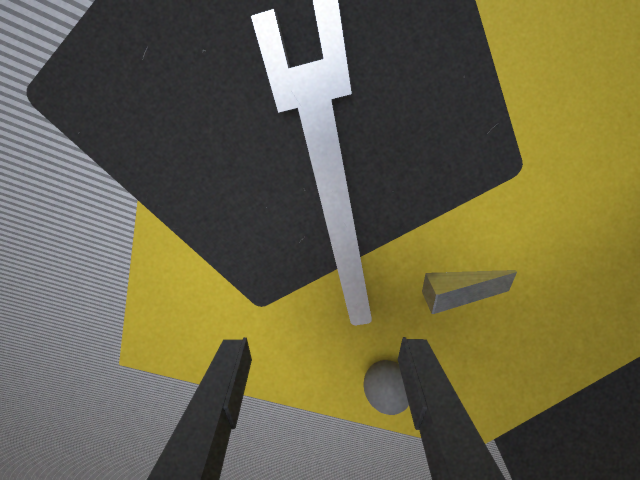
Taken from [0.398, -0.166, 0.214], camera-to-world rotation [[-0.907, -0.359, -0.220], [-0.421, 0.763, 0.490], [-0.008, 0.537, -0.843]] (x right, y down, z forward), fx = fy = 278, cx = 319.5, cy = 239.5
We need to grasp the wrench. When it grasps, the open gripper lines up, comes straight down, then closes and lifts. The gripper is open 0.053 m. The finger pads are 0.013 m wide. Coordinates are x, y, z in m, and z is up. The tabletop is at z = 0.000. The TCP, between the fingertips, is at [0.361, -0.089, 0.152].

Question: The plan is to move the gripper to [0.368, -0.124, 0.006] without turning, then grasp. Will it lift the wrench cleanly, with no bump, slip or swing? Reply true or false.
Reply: false

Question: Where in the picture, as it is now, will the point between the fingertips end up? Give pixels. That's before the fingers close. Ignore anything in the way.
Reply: [335, 146]

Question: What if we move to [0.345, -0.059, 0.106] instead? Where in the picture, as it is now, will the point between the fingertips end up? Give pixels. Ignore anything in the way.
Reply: [327, 315]

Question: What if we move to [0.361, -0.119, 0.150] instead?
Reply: [365, 288]

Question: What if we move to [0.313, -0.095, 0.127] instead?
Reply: [424, 323]

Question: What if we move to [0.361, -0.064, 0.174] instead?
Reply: [291, 451]

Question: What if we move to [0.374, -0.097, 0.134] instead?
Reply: [302, 287]

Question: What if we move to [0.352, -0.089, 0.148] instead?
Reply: [345, 346]

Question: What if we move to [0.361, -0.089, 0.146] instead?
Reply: [324, 333]

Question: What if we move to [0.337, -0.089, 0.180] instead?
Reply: [399, 454]
